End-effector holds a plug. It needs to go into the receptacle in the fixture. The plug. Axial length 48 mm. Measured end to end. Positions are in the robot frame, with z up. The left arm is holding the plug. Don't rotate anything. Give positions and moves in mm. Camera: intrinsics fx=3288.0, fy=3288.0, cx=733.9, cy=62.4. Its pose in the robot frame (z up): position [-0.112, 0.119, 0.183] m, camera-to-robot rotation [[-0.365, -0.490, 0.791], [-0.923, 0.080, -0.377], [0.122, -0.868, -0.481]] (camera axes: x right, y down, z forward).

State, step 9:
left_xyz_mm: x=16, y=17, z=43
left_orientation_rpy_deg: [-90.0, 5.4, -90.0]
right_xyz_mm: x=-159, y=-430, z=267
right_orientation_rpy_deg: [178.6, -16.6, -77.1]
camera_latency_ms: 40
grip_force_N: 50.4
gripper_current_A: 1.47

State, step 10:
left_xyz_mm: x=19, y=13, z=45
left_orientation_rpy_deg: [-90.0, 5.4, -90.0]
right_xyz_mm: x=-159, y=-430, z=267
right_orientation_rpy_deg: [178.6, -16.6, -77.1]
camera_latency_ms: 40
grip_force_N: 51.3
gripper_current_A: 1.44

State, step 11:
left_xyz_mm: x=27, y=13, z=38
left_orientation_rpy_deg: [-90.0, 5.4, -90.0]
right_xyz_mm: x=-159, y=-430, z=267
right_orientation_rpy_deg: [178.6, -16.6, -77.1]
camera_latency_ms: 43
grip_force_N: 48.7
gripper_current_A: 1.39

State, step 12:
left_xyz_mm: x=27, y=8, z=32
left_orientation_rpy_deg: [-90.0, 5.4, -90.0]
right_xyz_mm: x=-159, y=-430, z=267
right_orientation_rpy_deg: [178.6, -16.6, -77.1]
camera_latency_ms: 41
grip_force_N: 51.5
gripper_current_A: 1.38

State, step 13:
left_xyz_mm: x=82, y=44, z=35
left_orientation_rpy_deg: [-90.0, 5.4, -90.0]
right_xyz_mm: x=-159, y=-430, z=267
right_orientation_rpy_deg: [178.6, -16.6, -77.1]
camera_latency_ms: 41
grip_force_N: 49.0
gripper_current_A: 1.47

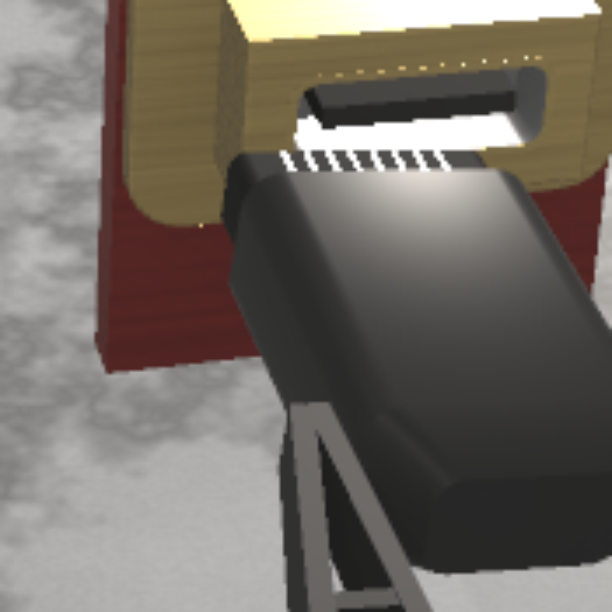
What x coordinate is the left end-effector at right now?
82
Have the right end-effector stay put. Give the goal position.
x=-159, y=-430, z=267
